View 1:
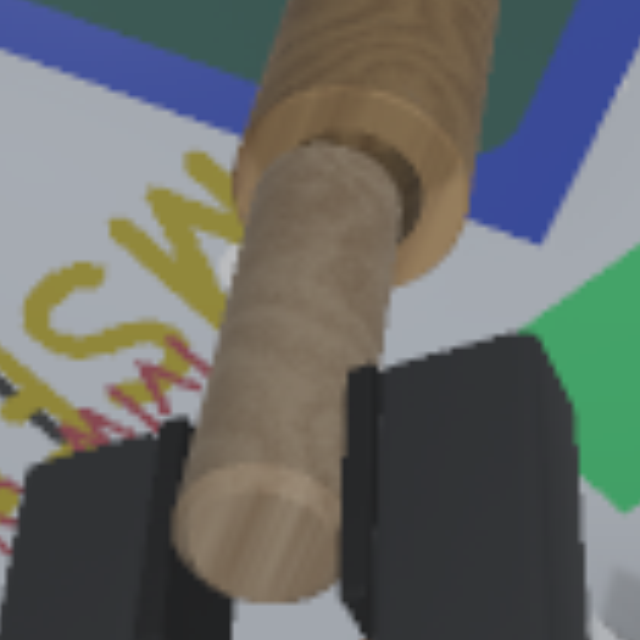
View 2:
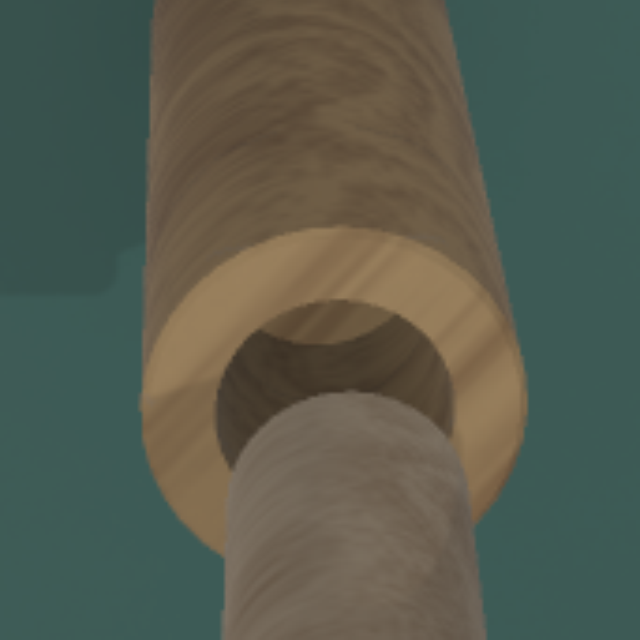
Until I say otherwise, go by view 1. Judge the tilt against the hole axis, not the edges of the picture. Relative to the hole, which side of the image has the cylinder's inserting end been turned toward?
Left

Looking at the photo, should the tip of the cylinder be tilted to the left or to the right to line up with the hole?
To the right.

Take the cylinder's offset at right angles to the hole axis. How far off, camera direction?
1.5 mm too close to the camera.

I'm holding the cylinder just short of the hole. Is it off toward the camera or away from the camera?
It's off toward the camera.

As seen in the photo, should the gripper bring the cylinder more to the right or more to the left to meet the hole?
It should bring it more to the right.
